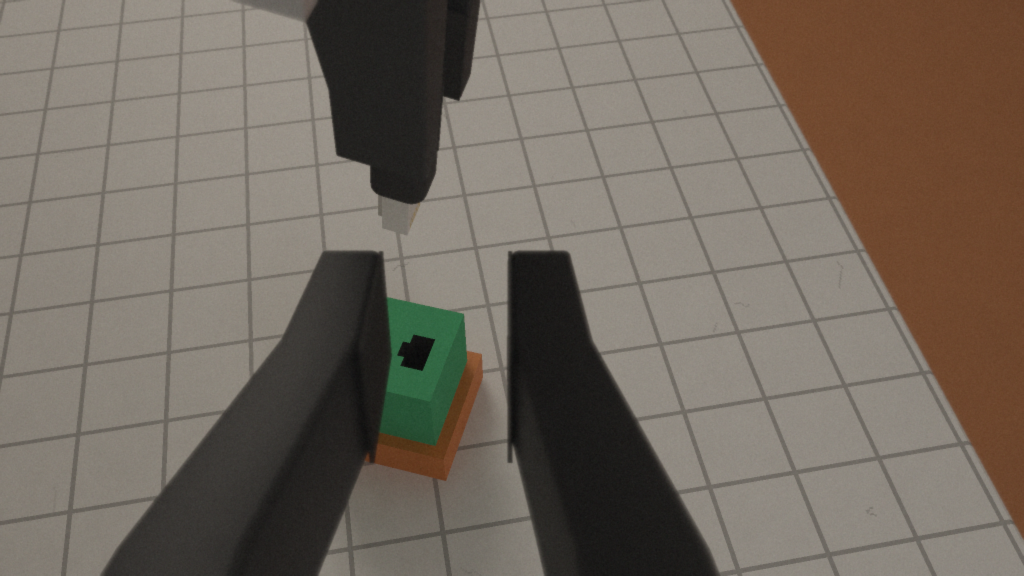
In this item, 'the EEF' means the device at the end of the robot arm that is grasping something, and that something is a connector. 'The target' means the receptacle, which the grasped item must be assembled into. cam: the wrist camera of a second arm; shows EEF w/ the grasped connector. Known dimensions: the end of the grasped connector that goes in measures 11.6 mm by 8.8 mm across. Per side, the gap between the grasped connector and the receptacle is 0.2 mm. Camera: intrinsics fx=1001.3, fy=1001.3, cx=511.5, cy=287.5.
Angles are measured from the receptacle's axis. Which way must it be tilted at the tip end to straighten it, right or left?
right

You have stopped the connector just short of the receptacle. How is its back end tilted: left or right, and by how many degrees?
Right, 5°

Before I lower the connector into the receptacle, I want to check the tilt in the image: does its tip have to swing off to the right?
Yes

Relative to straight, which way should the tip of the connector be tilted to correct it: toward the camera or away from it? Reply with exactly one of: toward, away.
toward

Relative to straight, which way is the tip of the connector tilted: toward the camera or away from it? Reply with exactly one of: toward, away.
away

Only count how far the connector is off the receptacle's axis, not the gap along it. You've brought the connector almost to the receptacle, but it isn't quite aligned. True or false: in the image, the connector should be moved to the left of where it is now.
True

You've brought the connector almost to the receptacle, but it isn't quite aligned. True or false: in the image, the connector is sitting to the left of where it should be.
False

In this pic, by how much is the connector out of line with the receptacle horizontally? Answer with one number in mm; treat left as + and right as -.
-0.7 mm
